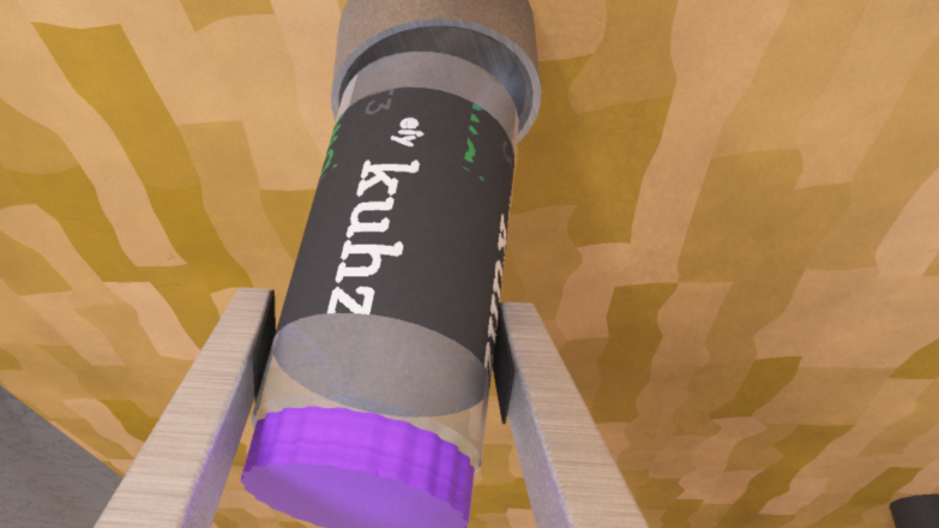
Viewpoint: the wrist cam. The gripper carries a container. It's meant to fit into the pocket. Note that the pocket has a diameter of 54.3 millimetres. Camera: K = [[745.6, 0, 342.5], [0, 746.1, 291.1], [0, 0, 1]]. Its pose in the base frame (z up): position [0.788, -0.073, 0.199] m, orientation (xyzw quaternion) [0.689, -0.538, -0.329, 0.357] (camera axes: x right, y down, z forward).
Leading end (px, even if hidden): (428, 118)
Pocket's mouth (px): (434, 105)
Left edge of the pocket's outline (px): (345, 107)
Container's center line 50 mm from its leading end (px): (402, 252)
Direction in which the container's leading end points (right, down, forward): [0.20, -0.84, 0.51]
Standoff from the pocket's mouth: 5 mm
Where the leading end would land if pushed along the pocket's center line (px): (428, 107)
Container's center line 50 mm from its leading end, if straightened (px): (427, 254)
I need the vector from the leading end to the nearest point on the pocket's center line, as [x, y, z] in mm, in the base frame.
[1.1, -1.4, 0.0]
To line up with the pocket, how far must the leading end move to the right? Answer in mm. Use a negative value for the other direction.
+2
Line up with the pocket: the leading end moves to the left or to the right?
Right
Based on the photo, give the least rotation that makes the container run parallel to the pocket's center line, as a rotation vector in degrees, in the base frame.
[7, 2, 0]
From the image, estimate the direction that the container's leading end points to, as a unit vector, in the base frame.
[0.04, -0.13, -0.99]
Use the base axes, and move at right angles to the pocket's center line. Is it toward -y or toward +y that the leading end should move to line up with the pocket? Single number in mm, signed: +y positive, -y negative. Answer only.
-1
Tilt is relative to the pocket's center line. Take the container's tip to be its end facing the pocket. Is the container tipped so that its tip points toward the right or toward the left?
Its tip points toward the right.
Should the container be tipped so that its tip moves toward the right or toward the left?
Its tip should move toward the left.
